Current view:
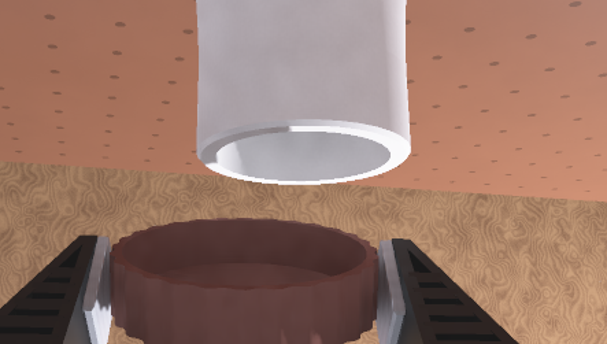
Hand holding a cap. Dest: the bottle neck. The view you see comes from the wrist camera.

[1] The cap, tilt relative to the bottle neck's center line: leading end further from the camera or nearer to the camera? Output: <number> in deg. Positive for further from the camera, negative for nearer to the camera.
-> -25
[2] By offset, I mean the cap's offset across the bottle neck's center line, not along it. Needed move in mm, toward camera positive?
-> -10.8 mm
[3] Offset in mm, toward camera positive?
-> 10.8 mm
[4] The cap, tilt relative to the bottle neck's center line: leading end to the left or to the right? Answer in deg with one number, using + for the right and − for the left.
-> 1
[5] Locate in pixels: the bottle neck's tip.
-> [302, 159]
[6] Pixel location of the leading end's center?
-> [243, 247]
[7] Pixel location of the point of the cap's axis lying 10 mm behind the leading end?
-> [243, 298]
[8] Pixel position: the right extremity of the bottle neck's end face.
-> [404, 158]
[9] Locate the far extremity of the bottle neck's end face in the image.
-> [298, 184]
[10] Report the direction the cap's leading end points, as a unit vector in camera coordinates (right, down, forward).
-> [0.01, -0.99, -0.14]
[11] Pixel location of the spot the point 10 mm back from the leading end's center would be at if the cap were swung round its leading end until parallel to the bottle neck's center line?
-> [243, 300]
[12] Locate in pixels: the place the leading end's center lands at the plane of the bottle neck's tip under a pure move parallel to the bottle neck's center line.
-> [244, 143]
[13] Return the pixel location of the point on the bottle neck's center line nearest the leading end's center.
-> [303, 256]
